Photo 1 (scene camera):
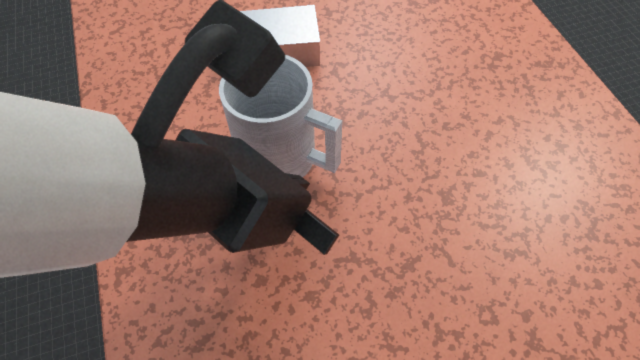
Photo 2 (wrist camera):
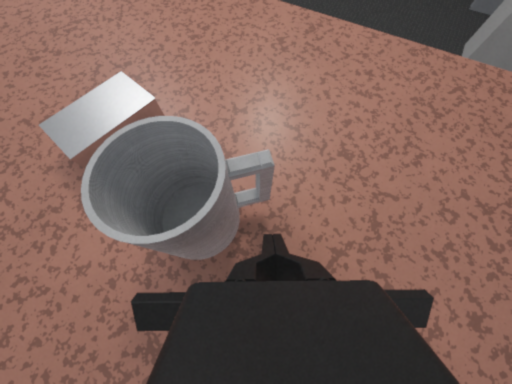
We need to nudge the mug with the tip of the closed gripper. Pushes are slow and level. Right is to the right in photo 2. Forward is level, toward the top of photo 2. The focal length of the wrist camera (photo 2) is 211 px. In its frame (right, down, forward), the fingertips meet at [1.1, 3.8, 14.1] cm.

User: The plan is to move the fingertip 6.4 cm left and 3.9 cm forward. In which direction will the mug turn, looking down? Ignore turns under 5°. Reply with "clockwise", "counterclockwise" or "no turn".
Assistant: no turn
